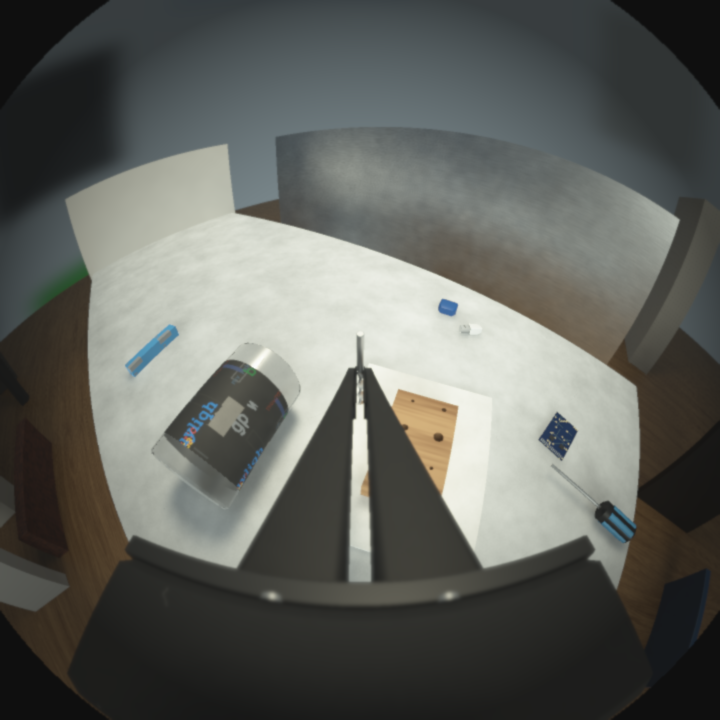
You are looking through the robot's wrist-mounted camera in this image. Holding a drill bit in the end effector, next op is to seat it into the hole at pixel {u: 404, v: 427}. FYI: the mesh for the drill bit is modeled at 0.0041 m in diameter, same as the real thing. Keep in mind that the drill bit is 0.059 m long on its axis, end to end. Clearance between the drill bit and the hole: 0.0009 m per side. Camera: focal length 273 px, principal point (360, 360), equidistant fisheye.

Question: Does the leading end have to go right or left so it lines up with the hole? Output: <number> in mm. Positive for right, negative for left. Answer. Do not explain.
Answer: 33.4

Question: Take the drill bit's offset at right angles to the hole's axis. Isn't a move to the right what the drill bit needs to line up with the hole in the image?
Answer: Yes

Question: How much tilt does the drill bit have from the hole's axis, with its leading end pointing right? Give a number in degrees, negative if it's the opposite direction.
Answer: 1.6

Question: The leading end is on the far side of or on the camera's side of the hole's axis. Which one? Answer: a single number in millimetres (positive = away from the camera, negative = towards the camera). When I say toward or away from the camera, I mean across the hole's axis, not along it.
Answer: -6.9

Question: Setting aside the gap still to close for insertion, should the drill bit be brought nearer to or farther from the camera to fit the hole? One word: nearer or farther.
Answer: farther
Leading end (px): (360, 403)
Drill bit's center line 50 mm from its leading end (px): (360, 347)
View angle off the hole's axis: 33.4°
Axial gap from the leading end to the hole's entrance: 29.1 mm
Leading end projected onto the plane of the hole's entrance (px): (358, 427)
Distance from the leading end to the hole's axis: 34.0 mm
